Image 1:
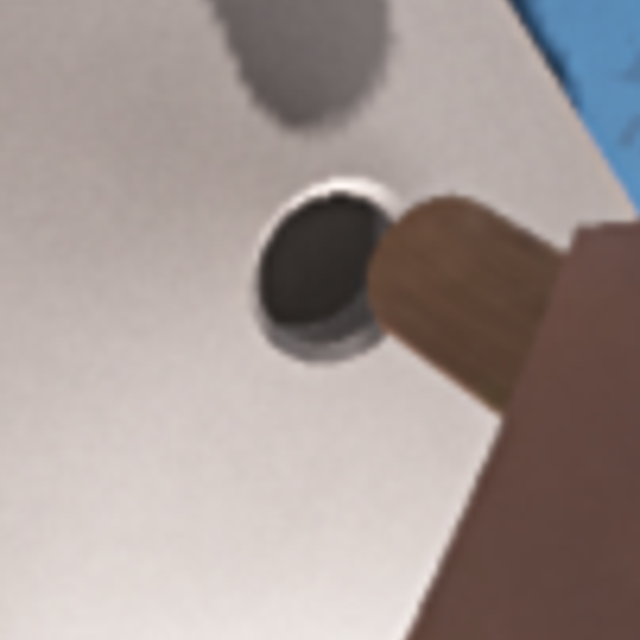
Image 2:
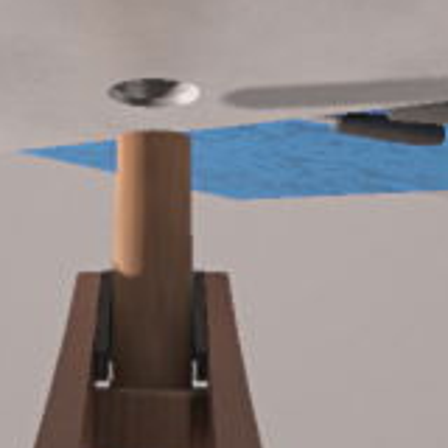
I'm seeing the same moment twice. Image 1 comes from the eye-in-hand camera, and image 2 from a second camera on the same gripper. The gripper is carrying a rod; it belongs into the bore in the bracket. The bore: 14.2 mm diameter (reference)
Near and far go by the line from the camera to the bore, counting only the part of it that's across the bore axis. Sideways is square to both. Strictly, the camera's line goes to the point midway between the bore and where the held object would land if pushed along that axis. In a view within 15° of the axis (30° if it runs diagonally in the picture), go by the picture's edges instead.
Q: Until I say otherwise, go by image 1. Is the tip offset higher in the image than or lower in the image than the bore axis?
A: Higher
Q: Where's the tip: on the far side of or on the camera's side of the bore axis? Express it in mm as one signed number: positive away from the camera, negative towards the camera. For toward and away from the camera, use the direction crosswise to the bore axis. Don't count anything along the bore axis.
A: +3.6
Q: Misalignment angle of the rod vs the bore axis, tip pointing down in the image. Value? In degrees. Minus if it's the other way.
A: -1
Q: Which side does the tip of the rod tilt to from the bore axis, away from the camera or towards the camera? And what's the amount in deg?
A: 0°
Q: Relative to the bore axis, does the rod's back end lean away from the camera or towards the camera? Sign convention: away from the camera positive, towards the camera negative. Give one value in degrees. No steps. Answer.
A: 0
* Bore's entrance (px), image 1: (339, 274)
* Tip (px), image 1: (440, 272)
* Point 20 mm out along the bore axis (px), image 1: (460, 356)
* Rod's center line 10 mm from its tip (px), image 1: (502, 313)
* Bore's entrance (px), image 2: (153, 93)
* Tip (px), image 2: (154, 139)
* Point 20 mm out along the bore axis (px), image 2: (152, 202)
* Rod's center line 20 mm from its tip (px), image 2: (153, 248)
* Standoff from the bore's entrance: 7.2 mm
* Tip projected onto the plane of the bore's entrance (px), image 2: (155, 103)
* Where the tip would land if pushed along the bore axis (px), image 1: (398, 246)
